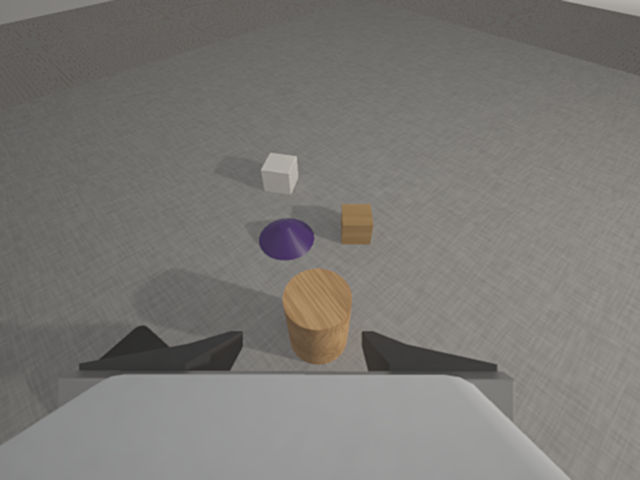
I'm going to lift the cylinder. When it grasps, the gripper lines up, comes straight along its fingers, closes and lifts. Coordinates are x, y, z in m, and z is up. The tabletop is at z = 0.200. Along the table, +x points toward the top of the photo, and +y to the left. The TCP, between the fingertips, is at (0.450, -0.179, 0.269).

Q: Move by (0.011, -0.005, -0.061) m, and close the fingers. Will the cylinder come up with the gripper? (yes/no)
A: no

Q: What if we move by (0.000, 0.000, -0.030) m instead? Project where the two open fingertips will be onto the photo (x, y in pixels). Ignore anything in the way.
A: (253, 361) and (356, 361)

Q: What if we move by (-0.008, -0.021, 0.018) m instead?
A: (283, 338) and (418, 338)

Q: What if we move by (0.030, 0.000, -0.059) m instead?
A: (266, 332) and (350, 332)

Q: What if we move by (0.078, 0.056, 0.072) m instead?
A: (118, 111) and (240, 110)

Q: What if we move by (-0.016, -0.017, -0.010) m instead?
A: (278, 380) and (399, 380)

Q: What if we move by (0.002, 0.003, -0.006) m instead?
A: (240, 339) and (354, 339)

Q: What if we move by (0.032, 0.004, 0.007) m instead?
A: (241, 273) and (349, 273)
